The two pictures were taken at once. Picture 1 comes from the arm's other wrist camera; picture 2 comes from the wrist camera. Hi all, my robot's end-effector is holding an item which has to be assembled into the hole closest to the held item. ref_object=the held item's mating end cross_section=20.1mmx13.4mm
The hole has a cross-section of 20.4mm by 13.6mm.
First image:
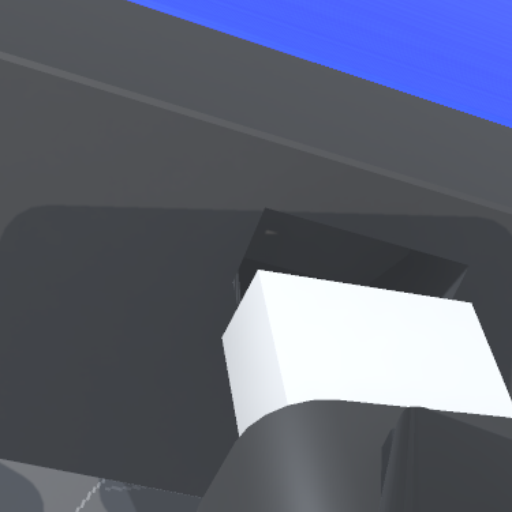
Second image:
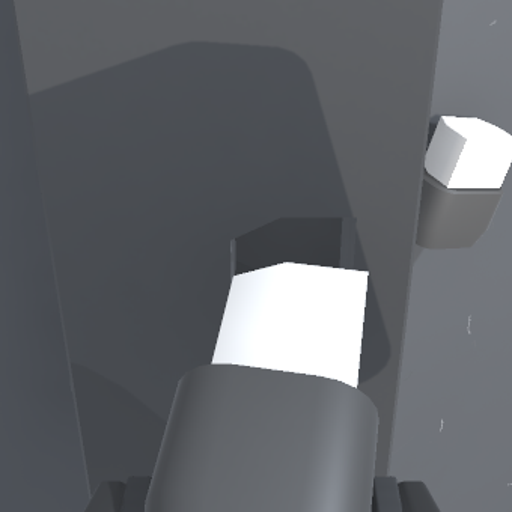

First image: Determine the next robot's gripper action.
Swing the item's rear end 3° left and 13° to the near side, pivoting on its tip. Shift the item 1.3 mm right and 1.4 mm to the far side. Then slide it straight in.
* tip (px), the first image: (336, 338)
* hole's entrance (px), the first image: (342, 297)
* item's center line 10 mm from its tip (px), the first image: (363, 433)
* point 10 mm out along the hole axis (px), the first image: (357, 364)
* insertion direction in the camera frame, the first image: [-0.17, -0.43, 0.89]
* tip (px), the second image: (298, 325)
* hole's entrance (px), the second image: (291, 290)
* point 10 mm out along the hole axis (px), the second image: (294, 354)
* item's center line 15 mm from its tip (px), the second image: (276, 454)
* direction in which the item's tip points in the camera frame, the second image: [0.17, -0.66, 0.73]
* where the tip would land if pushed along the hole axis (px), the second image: (296, 278)
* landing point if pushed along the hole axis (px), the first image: (326, 288)
